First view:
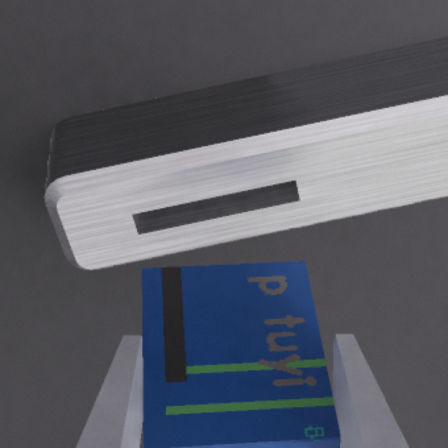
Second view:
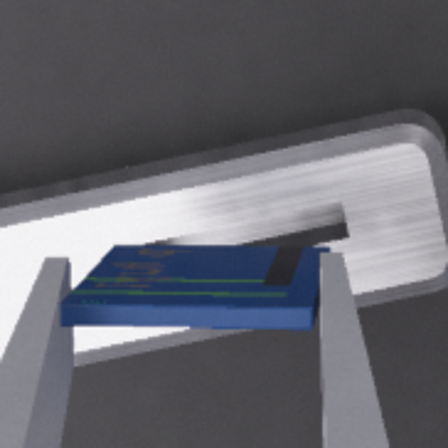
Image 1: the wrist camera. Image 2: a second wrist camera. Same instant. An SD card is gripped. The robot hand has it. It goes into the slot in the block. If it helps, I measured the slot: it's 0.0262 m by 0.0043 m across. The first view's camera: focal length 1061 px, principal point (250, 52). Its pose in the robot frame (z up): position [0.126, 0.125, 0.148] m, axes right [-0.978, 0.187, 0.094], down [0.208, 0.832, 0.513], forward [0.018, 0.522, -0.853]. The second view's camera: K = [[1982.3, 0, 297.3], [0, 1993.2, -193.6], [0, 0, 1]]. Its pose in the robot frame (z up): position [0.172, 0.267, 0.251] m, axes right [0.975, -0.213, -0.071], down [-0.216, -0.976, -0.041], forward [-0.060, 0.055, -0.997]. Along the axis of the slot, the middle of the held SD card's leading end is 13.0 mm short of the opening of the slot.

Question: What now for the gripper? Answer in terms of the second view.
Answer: Twist the SD card 12 degrees anticlockwise, as seen from its tail end. Shift the SD card 1.0 mm toward the bottom of the picture. Then slide it straight in.
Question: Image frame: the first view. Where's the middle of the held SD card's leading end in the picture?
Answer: (223, 269)
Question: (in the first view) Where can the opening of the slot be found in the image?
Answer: (216, 207)
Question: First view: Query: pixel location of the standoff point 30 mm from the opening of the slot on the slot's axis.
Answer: (231, 351)
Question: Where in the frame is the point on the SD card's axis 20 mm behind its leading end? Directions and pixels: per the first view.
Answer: (235, 374)
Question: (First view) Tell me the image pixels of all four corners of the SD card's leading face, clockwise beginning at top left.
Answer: (141, 267), (305, 260), (304, 270), (142, 278)
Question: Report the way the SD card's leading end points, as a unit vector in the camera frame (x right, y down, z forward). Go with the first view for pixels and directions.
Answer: [-0.09, -0.51, 0.85]
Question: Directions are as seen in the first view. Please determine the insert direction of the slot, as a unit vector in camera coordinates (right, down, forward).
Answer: [-0.09, -0.51, 0.85]
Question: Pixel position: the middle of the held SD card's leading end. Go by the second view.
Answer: (222, 254)
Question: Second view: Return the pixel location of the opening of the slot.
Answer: (236, 242)
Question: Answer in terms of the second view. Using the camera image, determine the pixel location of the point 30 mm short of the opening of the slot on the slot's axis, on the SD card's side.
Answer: (206, 295)
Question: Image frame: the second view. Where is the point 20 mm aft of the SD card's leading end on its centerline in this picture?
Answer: (200, 291)
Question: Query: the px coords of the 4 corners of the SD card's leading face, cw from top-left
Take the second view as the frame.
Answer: (114, 243), (330, 246), (330, 265), (114, 262)
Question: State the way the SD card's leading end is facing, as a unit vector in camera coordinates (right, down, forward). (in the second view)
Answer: [0.07, 0.04, 1.00]
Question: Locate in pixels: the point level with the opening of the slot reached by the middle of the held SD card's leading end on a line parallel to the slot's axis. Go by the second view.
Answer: (234, 234)
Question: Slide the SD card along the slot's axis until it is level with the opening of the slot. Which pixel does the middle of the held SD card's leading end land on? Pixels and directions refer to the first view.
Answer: (217, 212)
